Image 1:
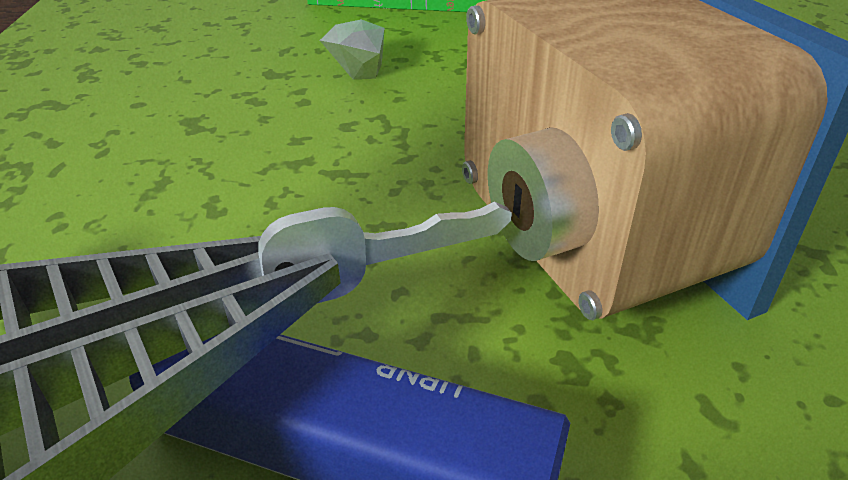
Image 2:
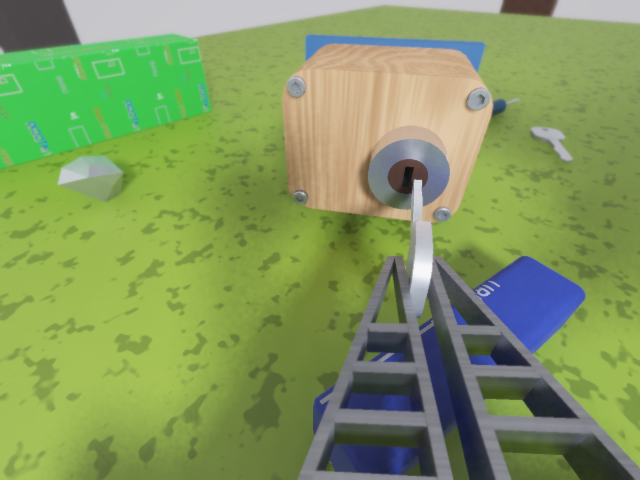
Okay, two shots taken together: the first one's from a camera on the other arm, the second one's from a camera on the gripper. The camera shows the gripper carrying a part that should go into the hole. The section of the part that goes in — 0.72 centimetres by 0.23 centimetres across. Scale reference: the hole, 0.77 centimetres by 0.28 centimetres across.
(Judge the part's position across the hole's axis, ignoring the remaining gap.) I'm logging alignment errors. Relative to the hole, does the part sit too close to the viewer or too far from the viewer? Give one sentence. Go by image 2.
It sits too far from the viewer.
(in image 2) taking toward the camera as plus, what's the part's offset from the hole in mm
-0.8 mm
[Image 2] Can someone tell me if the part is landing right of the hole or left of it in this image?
It's landing right of it.
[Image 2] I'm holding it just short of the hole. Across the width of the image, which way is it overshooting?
To the right.
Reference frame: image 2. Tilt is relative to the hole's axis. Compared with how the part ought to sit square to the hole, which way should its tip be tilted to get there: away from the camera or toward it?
Toward it
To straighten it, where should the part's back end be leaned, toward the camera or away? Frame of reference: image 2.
It should be leaned away from the camera.
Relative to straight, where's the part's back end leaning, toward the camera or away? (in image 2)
It's leaning toward the camera.
